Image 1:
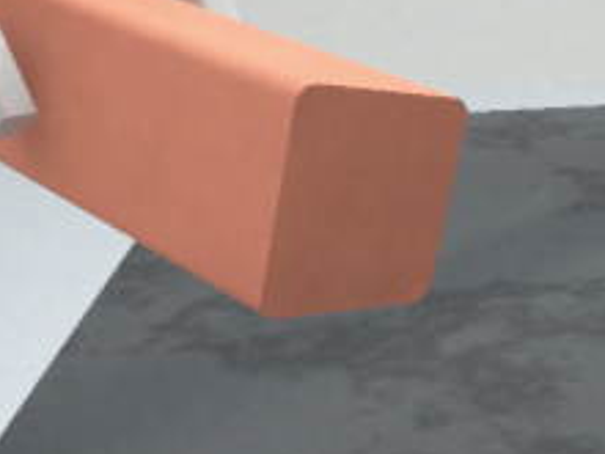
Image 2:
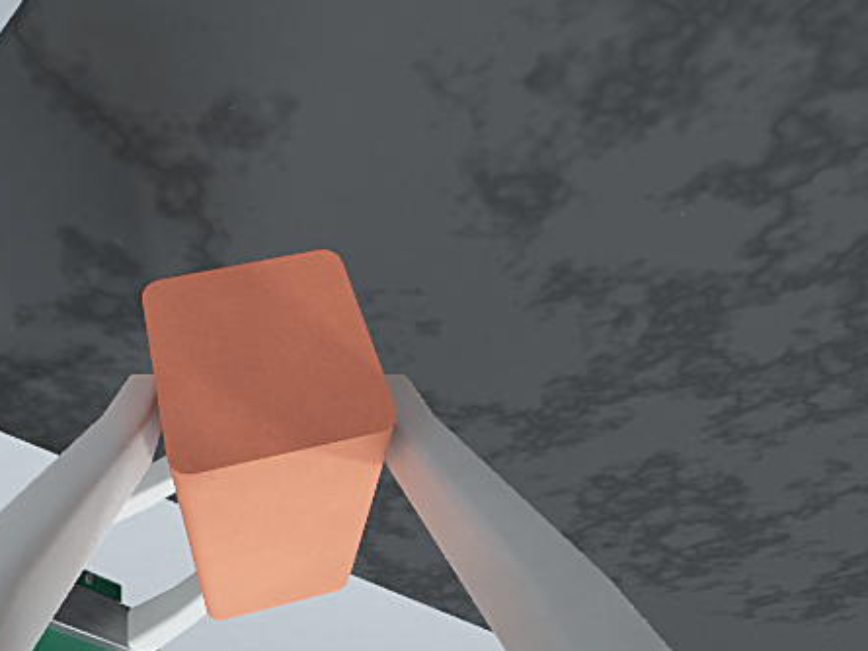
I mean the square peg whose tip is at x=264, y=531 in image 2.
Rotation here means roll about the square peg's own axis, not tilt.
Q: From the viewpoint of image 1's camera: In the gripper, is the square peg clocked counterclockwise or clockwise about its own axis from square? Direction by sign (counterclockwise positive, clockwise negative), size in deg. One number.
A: -13.2

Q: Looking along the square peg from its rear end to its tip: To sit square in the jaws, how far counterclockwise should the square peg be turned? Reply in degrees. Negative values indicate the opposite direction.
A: -13.2

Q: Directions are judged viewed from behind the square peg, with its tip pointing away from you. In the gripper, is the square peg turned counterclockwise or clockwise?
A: Counterclockwise

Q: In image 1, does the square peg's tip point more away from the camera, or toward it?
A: Toward
